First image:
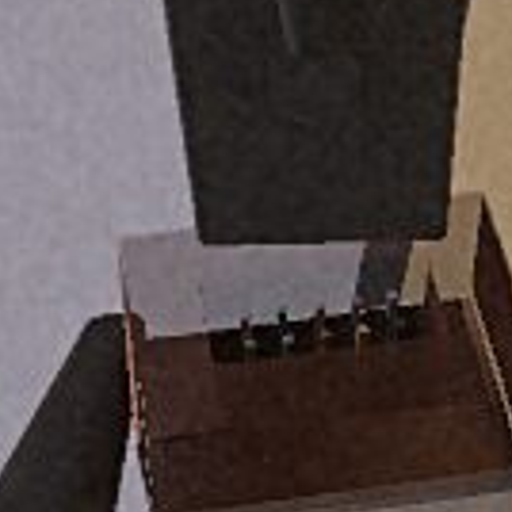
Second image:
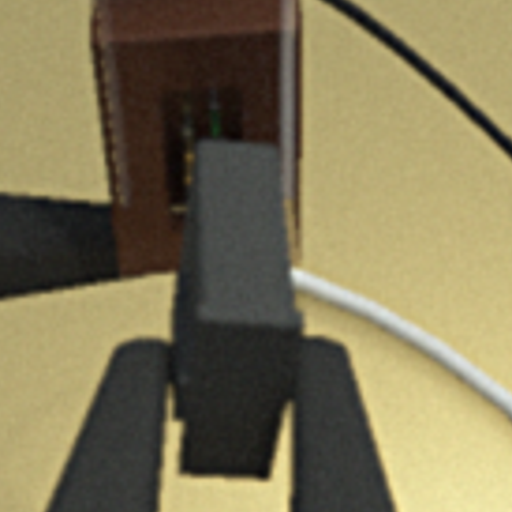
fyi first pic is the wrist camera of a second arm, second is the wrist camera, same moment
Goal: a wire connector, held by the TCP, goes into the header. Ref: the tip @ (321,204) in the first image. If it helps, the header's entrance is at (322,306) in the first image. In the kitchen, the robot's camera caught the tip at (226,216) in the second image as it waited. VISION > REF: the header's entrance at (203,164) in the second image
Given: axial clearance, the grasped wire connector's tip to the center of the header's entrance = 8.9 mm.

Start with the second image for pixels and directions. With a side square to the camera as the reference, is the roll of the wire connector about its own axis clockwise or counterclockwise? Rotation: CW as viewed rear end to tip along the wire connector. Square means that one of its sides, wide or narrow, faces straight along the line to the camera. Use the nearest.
Clockwise
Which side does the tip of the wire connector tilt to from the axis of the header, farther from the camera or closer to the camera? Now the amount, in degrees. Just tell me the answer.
1° farther
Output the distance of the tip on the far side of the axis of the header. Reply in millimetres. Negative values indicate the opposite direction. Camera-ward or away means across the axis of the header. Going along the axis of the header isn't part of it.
0
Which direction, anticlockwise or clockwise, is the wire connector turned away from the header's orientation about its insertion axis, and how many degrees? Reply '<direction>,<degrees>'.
clockwise,9
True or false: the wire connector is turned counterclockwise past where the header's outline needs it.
False
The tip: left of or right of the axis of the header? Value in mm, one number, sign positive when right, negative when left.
2
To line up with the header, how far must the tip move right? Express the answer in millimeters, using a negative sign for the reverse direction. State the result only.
-2
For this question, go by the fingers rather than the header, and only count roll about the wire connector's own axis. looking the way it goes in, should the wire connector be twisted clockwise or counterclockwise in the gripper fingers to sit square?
counterclockwise
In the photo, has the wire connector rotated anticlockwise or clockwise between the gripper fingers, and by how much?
It has rotated 9° clockwise between the fingers.
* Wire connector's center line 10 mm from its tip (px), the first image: (318,97)
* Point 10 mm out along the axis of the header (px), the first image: (321,215)
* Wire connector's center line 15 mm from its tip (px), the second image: (231,310)
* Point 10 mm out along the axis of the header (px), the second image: (205,220)
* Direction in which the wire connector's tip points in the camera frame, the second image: [0.00, -0.74, 0.67]
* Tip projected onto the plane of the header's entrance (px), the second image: (223,165)
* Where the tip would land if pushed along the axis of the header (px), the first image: (322,286)
